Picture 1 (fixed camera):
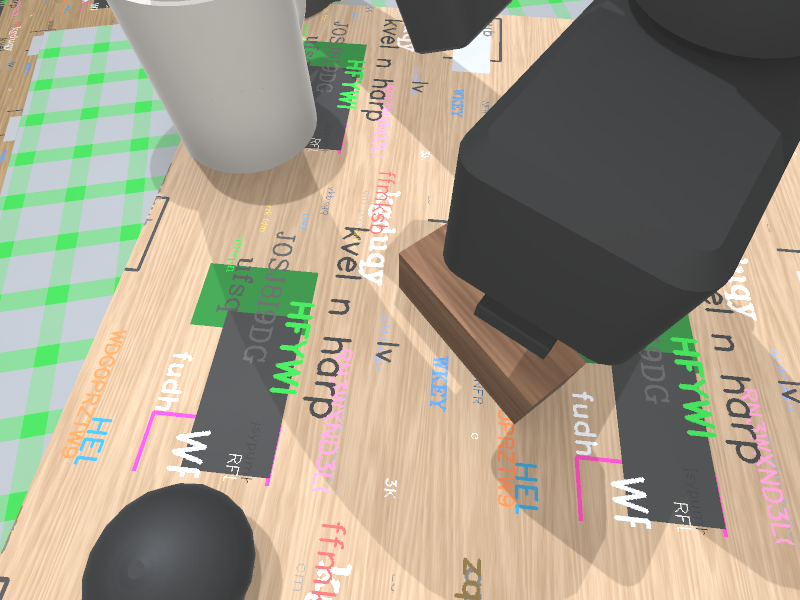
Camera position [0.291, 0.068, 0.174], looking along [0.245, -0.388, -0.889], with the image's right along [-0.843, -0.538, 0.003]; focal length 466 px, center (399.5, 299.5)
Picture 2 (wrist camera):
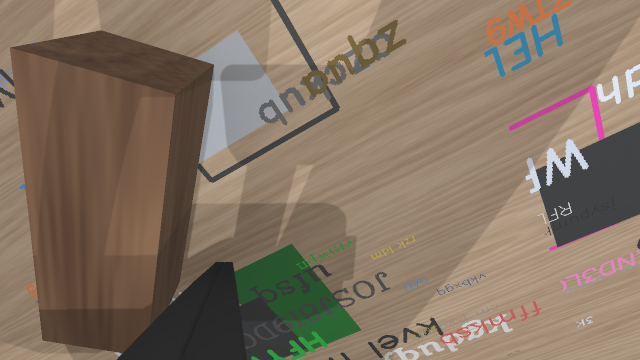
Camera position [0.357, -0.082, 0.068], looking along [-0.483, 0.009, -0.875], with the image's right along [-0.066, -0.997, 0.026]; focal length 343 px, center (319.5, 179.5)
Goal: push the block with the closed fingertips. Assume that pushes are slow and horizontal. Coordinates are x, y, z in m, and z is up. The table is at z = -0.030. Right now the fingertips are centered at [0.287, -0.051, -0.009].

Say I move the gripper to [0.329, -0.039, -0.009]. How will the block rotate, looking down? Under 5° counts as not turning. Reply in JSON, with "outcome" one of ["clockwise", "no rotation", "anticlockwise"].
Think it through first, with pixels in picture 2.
The push goes from [226, 267] to [141, 139].
In picture 2, it goes mostly up.
The center of mass is at [125, 207]. Projected to the push's height, it's at [116, 218].
The push's line passes right of the center of mass.
Pushing up, right of the center of mass, turns it counterclockwise.
Answer: {"outcome": "anticlockwise"}
